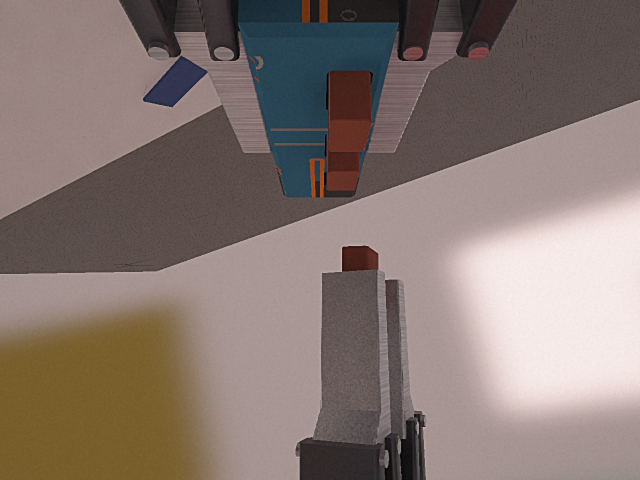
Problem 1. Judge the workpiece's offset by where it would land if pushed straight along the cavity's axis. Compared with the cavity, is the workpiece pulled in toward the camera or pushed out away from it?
Pulled in

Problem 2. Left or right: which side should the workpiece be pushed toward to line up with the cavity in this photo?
left

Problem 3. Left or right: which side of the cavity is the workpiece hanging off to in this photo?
right
